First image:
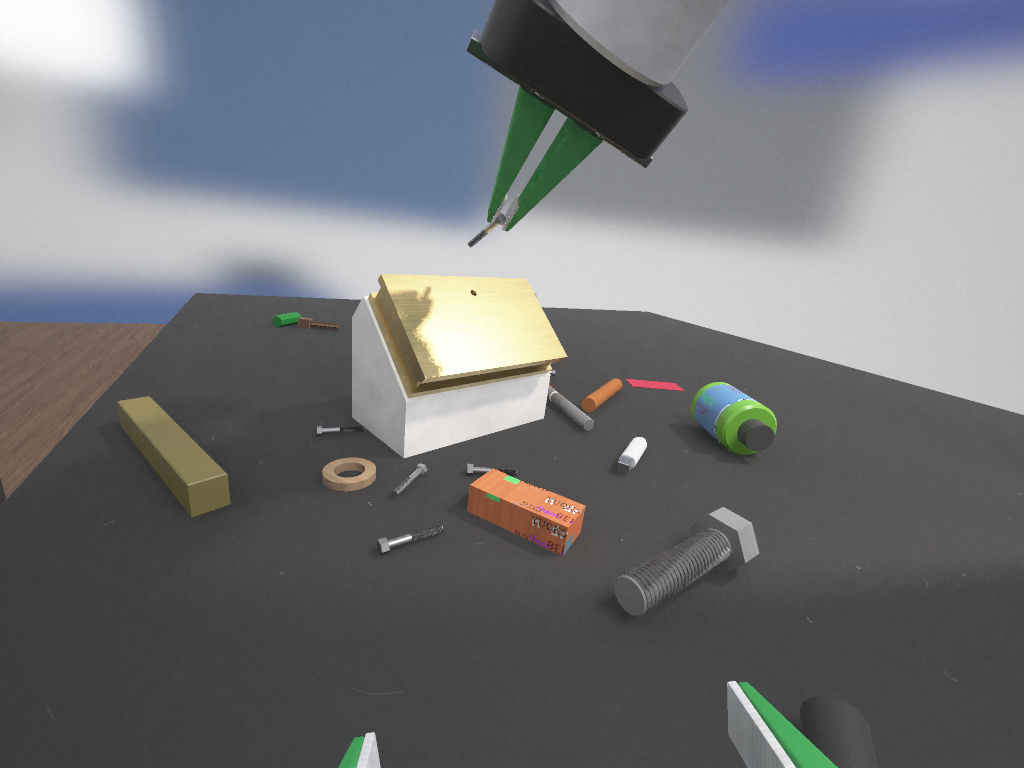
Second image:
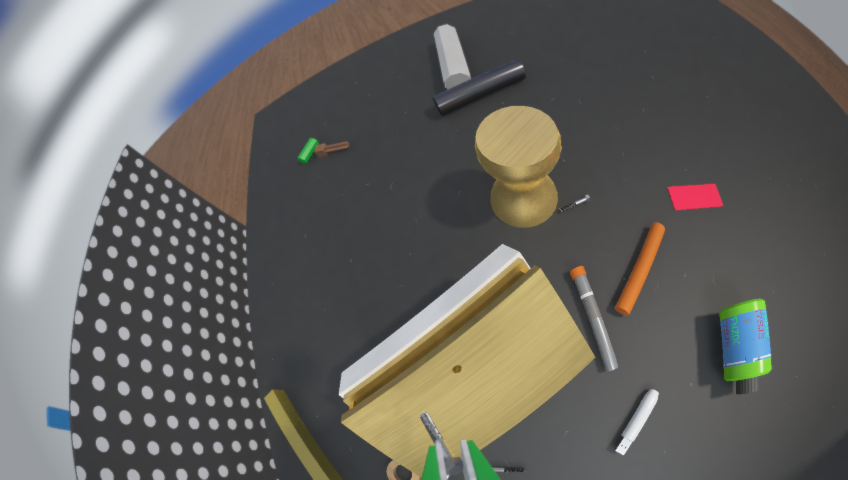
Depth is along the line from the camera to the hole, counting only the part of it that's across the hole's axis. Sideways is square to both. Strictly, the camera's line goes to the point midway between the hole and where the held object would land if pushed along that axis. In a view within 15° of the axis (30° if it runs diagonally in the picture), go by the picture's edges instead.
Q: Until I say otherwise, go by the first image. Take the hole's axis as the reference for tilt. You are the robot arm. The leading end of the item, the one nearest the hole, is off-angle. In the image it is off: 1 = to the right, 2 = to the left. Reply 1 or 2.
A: 2
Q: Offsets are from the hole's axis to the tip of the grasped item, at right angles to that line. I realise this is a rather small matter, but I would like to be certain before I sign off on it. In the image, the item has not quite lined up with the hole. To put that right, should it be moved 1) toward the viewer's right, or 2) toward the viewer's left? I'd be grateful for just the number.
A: 1
